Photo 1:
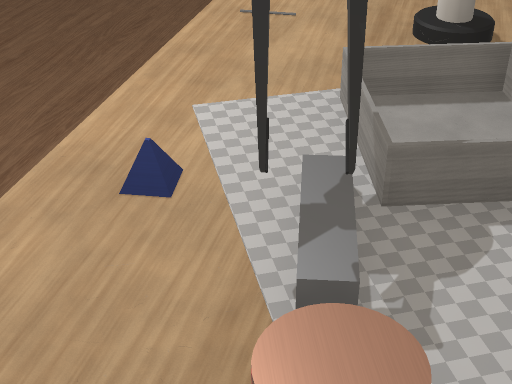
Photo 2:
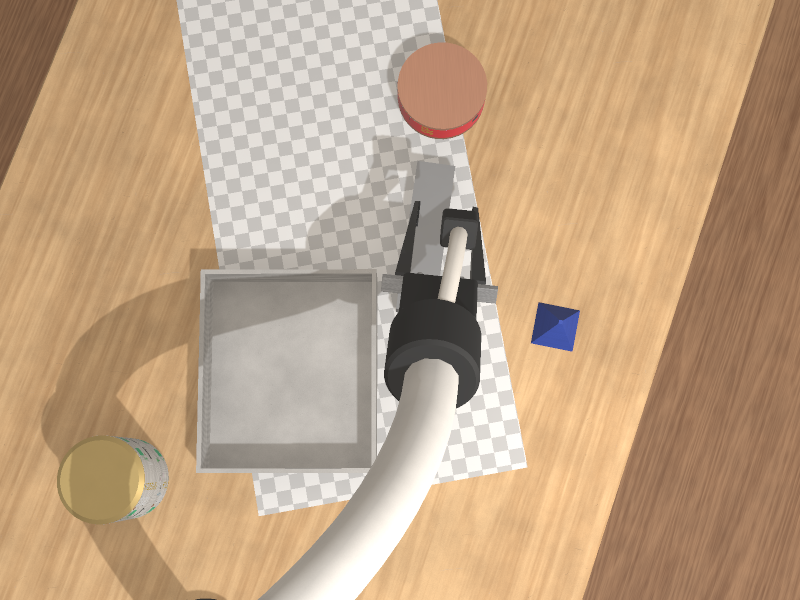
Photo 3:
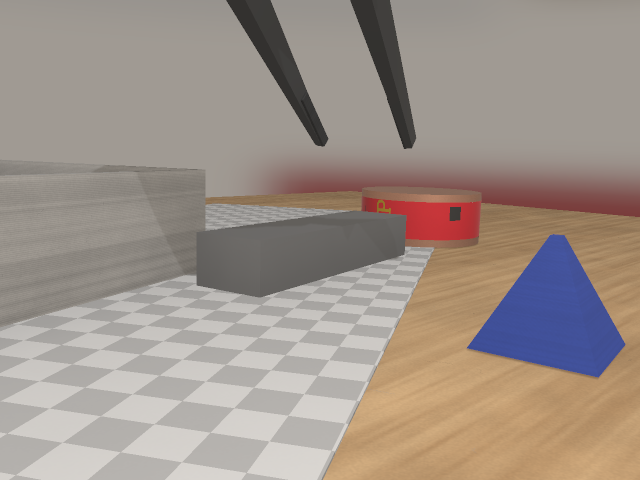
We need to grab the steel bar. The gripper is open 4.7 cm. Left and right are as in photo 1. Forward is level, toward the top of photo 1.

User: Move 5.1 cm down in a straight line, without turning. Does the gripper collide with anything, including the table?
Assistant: Yes
